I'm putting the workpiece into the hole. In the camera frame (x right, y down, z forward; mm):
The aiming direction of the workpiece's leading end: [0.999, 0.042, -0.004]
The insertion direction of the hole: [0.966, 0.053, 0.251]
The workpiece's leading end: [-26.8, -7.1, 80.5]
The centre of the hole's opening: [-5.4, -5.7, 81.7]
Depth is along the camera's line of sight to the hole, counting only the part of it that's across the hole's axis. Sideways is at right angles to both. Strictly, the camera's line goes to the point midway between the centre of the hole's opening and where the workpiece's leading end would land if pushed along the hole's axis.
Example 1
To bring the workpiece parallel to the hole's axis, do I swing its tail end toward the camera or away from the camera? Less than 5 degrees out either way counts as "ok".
Toward

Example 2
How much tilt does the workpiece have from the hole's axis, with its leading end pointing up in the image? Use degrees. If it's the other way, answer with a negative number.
1.7

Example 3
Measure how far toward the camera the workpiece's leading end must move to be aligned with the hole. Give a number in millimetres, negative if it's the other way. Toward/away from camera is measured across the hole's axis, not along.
4.3
